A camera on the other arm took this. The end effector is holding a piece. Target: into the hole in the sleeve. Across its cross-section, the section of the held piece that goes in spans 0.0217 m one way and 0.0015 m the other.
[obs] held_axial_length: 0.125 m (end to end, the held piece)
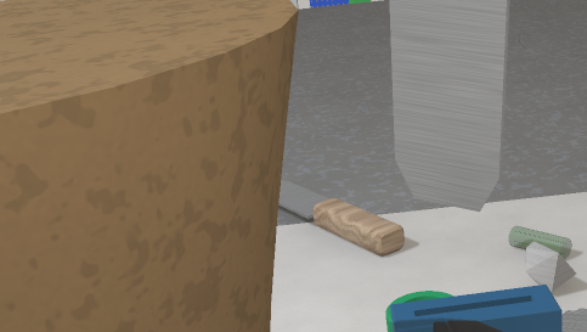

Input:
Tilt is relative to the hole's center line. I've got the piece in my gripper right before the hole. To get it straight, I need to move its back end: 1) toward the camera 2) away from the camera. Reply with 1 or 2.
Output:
2

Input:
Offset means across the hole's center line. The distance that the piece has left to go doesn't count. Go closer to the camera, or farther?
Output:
Closer.

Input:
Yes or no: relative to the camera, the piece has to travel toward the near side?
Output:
Yes

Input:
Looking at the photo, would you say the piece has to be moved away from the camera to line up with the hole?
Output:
No

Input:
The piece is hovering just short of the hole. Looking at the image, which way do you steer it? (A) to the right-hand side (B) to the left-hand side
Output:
A

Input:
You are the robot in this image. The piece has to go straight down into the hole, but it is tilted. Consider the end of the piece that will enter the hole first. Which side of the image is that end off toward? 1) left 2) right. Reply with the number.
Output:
1

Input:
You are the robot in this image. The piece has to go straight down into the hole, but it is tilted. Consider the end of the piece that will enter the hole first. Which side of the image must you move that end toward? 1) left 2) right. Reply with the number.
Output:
2

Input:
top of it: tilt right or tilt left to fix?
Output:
left

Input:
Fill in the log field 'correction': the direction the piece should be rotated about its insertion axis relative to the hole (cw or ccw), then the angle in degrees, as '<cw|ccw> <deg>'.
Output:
ccw 33

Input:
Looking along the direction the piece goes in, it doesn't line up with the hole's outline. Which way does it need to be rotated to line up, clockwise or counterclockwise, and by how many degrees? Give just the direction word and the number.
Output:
counterclockwise 33
